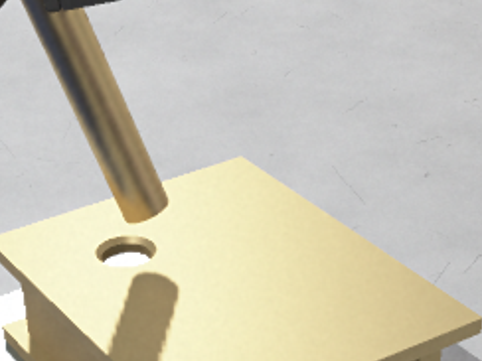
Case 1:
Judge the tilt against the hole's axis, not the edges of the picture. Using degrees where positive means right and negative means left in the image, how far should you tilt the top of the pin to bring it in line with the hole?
20°
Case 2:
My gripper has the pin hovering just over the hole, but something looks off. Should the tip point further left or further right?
Further left.
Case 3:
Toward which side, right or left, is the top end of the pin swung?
left
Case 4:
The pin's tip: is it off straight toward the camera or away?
Toward, by 4°.
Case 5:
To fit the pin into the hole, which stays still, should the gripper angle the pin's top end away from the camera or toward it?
Angle the top end 4 degrees toward the camera.
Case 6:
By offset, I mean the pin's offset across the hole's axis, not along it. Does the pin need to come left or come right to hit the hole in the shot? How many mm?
Left, 2.7 mm
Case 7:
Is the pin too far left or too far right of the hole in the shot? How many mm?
Right, 2.7 mm
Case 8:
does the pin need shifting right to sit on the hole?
no
